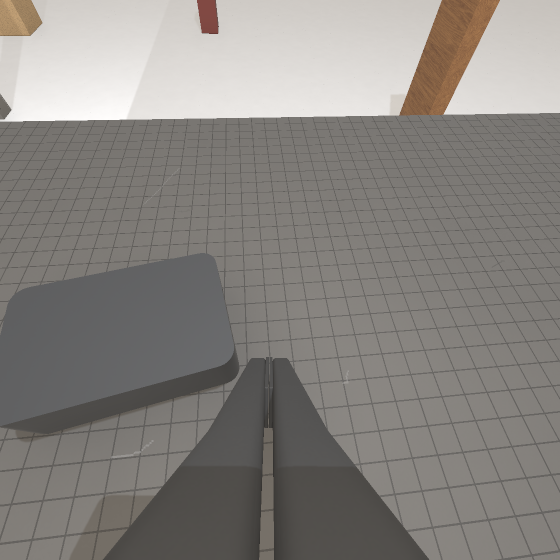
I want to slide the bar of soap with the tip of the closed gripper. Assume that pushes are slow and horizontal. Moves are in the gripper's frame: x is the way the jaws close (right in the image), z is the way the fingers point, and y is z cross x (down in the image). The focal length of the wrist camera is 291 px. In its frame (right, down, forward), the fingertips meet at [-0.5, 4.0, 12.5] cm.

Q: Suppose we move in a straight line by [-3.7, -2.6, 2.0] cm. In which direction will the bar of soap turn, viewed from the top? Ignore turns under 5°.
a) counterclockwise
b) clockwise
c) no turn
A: a
